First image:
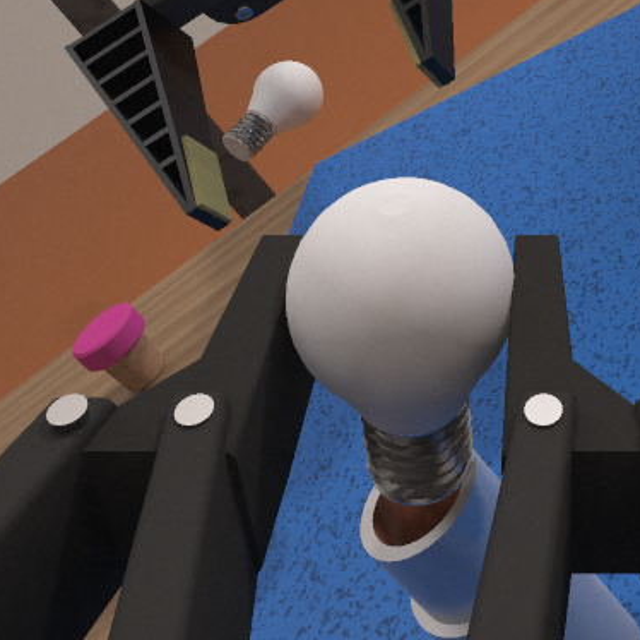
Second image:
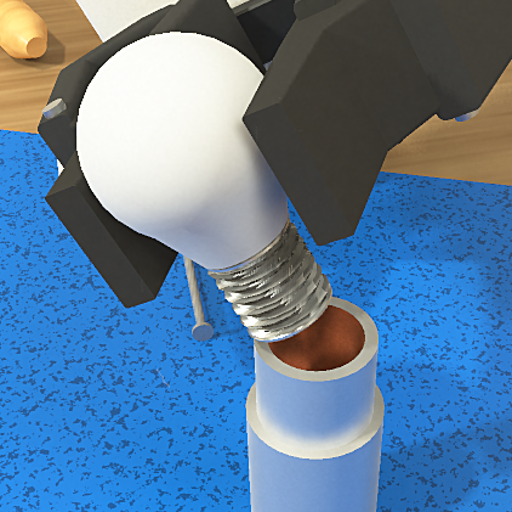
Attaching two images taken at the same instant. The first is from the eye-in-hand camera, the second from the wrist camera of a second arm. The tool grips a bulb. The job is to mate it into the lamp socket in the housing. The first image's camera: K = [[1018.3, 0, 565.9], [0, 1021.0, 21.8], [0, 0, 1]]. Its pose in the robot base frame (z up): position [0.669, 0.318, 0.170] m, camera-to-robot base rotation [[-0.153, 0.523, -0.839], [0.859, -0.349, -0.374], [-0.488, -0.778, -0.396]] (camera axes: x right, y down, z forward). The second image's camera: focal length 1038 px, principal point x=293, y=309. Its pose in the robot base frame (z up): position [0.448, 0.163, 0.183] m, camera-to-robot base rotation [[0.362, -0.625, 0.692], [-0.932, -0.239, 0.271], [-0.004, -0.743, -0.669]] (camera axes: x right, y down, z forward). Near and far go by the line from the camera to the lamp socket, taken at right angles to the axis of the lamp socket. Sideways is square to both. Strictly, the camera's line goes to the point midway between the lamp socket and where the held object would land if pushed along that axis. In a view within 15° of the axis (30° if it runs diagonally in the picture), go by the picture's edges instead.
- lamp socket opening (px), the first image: x=417, y=494
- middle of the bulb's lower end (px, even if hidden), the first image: x=421, y=461
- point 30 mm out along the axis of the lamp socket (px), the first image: x=309, y=377
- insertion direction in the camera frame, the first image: [0.49, 0.78, 0.40]
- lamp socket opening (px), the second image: x=316, y=336
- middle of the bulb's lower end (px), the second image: x=291, y=311
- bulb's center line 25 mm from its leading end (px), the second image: x=219, y=198
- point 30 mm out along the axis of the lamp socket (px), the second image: x=318, y=198
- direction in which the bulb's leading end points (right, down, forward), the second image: [0.47, 0.74, 0.48]
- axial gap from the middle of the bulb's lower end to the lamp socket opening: 5.7 mm
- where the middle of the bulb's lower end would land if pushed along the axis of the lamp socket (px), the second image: x=292, y=335
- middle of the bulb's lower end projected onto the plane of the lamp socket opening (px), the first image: x=440, y=482
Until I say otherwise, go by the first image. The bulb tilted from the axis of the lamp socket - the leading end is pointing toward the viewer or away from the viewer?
away
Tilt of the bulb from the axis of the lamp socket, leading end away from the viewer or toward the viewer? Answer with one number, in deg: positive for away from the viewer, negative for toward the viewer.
21
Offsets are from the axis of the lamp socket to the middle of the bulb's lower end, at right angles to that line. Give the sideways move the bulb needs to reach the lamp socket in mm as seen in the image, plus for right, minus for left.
-3.7 mm
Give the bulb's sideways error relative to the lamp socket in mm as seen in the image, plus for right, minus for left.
+3.7 mm
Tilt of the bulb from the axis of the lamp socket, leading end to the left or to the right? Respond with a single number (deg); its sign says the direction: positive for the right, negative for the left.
-21
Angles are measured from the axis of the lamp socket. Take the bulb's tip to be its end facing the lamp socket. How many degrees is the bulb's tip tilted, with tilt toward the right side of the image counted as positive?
-21°
